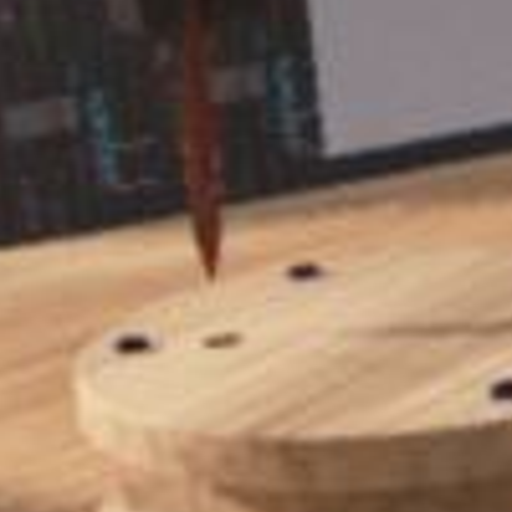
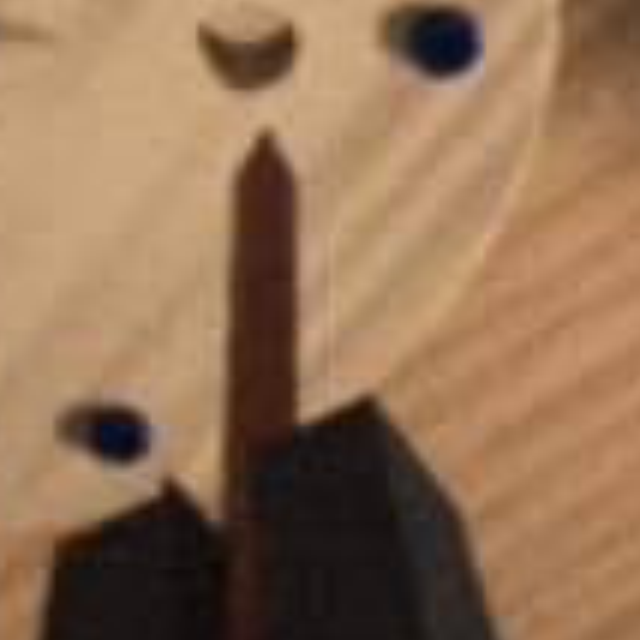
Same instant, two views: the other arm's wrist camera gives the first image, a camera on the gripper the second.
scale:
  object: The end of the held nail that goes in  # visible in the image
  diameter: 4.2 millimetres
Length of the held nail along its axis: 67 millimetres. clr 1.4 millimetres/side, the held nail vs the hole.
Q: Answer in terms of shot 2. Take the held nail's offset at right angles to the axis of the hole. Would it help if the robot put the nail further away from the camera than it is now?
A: No

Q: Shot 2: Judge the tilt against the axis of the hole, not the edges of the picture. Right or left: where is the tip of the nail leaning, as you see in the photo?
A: right

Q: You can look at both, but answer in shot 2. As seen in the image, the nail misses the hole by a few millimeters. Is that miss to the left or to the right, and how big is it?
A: To the right, 1 mm

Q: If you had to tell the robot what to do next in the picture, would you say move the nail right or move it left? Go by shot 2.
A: I'd say move it left.

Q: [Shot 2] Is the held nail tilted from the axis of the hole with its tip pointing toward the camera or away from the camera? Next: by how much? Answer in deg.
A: Toward, 1°
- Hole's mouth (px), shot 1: (225, 340)
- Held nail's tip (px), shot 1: (212, 282)
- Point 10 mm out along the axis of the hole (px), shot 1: (217, 271)
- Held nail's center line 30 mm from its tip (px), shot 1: (193, 70)
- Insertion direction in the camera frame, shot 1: [0.13, 0.98, 0.16]
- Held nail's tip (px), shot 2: (265, 131)
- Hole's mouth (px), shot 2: (246, 46)
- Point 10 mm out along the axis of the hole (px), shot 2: (249, 124)
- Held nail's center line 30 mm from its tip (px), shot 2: (261, 430)
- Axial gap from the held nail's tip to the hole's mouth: 8 mm
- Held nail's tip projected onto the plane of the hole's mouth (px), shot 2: (262, 68)
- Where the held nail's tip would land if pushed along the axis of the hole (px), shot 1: (219, 338)
